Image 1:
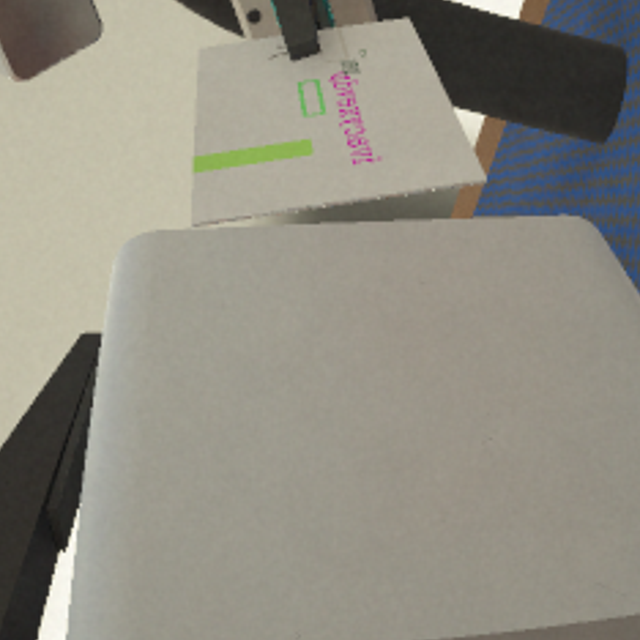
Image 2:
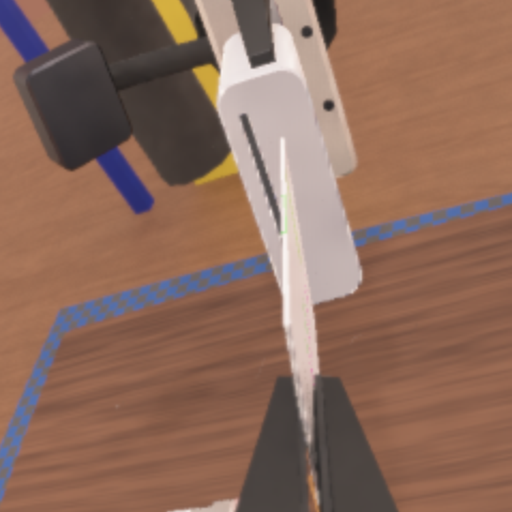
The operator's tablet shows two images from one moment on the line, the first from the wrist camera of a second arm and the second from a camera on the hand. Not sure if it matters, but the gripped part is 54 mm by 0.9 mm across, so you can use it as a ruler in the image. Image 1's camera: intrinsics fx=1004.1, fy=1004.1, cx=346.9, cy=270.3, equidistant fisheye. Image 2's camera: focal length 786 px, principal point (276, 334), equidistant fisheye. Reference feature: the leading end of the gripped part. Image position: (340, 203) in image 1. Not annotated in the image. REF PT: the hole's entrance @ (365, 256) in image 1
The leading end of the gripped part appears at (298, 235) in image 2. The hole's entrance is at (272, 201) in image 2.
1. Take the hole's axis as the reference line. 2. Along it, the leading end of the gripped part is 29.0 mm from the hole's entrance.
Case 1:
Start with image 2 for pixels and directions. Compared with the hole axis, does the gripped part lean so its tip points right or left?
right
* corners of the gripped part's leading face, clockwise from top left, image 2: (281, 143), (284, 143), (314, 318), (310, 318)
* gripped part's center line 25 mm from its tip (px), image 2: (301, 282)
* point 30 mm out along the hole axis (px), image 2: (276, 245)
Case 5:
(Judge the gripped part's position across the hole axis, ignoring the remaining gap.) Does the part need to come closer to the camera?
No.
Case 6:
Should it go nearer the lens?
No
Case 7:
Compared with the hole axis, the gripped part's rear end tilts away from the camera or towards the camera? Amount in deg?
0.6° away
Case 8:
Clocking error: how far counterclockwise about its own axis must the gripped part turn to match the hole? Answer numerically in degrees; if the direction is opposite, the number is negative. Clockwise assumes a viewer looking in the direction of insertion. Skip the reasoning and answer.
7.7
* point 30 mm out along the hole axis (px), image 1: (342, 169)
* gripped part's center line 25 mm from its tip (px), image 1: (326, 140)
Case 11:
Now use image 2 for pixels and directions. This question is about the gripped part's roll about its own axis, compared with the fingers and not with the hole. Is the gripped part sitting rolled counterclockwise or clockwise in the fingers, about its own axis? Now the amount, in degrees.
10.5° counterclockwise
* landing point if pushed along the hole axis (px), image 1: (360, 291)
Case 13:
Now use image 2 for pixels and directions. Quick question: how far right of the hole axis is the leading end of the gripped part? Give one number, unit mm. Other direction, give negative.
6
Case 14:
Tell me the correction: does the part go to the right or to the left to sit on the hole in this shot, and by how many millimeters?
To the left, 6 millimeters
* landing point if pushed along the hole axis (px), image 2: (292, 194)
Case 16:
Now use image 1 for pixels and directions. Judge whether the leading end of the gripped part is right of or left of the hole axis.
left
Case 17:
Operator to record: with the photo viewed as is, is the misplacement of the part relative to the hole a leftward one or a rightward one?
Leftward
